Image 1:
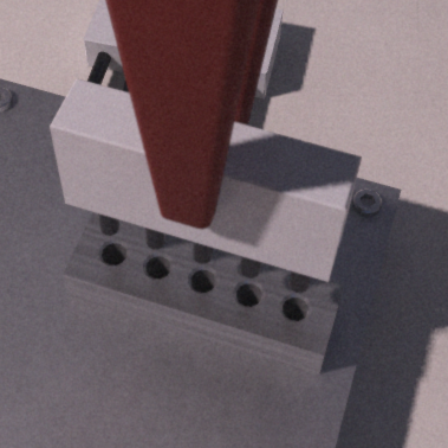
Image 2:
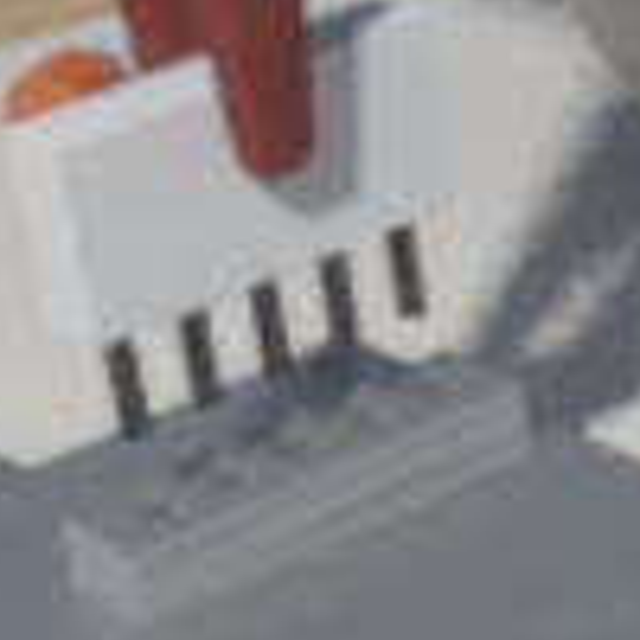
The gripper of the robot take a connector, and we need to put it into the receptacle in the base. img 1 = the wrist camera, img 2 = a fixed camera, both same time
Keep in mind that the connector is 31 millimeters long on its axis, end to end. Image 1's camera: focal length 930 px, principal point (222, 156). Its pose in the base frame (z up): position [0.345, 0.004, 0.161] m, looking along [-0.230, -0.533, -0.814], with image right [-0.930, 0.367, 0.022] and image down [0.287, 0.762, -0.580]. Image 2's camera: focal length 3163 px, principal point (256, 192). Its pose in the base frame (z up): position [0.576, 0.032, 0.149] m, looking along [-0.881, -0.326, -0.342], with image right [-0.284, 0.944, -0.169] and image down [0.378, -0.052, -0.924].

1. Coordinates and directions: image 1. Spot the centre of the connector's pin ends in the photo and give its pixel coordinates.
(202, 255)
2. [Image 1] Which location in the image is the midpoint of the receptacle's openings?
(203, 279)
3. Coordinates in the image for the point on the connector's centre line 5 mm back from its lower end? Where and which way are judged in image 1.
(203, 239)
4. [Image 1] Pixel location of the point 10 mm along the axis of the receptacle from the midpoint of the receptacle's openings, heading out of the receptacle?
(203, 249)
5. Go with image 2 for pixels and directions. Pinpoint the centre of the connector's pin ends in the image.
(278, 372)
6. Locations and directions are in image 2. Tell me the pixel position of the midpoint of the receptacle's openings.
(294, 446)
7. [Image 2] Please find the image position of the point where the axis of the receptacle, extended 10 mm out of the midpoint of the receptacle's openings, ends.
(277, 351)
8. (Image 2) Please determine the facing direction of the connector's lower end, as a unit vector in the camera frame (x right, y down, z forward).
[0.17, 0.93, 0.34]
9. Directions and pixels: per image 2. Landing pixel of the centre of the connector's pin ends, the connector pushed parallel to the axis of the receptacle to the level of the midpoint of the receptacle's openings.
(291, 447)
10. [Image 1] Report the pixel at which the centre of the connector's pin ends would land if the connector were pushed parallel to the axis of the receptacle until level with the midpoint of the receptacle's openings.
(202, 278)
